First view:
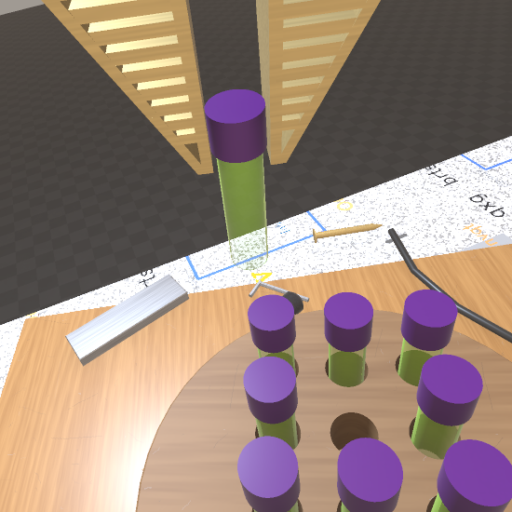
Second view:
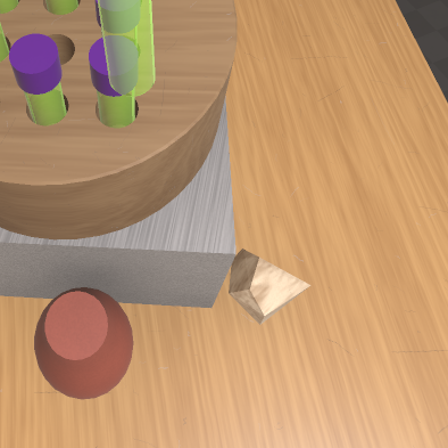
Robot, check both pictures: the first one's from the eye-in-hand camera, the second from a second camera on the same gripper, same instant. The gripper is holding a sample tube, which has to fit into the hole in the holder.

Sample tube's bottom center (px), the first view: (249, 257)
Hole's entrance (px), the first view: (354, 434)
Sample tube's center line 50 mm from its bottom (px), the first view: (235, 111)
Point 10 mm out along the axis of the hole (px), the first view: (355, 416)
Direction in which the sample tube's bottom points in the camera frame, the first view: [0.10, 0.66, 0.74]
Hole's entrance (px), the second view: (54, 50)
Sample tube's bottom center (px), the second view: (132, 80)
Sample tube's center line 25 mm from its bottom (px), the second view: (124, 4)
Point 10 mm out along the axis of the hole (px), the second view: (51, 31)
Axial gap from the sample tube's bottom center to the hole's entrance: 38 mm
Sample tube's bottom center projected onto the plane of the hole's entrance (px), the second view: (133, 149)
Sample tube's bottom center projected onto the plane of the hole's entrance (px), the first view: (262, 335)

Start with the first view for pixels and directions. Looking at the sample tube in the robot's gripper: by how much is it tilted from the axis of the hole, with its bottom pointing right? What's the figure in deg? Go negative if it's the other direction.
-3

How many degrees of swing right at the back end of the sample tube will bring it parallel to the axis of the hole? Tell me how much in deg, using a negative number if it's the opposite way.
-3

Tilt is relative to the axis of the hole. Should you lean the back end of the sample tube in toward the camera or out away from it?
away

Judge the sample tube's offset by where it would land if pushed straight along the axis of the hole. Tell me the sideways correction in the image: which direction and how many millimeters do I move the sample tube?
Right, 26 mm

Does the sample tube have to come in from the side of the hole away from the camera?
Yes

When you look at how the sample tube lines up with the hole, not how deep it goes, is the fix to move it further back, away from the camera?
No

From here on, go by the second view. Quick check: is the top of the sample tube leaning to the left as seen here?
Yes.

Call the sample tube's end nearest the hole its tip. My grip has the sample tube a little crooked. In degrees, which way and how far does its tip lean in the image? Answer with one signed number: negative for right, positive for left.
-2°
